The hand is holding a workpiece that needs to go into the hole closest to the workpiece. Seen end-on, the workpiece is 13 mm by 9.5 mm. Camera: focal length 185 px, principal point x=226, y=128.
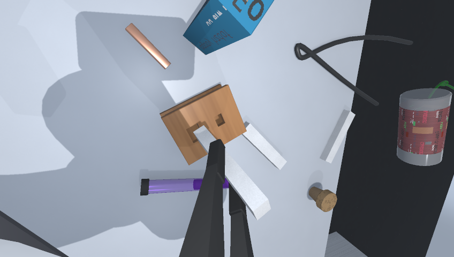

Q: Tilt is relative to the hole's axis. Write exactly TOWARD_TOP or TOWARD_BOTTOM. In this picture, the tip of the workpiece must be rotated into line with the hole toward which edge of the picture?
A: TOWARD_BOTTOM

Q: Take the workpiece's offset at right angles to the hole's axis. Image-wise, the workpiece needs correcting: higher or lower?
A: Lower

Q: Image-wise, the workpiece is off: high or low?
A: High

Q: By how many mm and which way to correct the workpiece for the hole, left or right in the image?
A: 2.4 mm left

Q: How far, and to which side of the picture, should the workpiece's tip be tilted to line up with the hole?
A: 9.9° to the right

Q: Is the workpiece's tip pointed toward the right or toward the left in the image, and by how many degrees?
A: Toward the left, 9.9°

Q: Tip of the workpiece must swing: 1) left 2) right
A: 2
